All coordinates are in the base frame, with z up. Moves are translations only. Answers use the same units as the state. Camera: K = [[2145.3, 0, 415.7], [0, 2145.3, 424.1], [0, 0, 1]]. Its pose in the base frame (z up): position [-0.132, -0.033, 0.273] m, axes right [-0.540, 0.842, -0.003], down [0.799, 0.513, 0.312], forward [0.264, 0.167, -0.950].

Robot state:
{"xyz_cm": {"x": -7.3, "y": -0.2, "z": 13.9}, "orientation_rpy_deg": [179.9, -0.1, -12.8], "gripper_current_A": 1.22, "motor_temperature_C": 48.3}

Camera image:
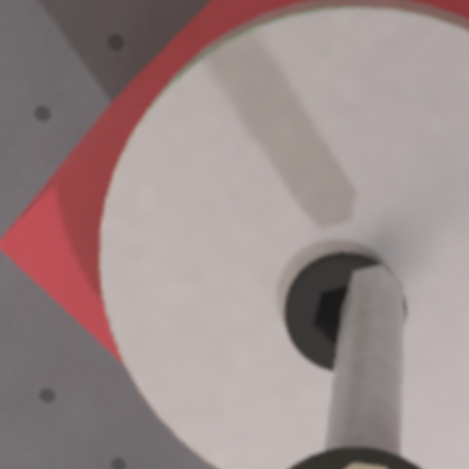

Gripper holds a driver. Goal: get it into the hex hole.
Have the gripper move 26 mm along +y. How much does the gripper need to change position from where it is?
{"x": 0.0, "y": 2.6, "z": 0.0}

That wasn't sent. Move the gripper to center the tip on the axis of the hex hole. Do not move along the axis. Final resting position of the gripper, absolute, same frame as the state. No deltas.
{"x": -6.7, "y": -0.3, "z": 13.9}
